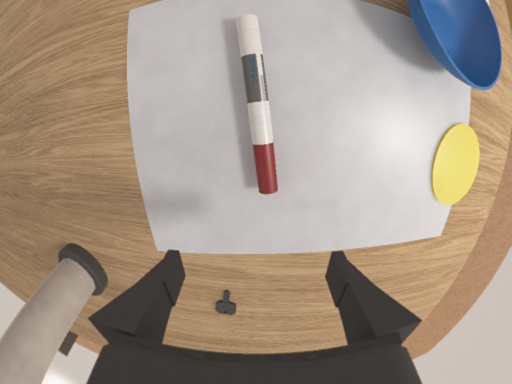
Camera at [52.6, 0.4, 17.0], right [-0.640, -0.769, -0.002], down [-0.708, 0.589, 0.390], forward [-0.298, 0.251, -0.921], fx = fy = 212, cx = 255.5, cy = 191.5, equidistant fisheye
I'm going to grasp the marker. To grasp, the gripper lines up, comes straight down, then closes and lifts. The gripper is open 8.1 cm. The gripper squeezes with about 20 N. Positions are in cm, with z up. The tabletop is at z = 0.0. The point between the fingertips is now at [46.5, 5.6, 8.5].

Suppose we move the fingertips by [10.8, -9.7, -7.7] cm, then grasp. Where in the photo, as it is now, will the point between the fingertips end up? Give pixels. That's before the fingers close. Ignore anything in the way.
[263, 26]

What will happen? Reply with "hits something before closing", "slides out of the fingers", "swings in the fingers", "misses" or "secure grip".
secure grip

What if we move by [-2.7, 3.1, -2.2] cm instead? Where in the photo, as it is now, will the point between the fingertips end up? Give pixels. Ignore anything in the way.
[246, 285]

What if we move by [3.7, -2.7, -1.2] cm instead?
[248, 178]
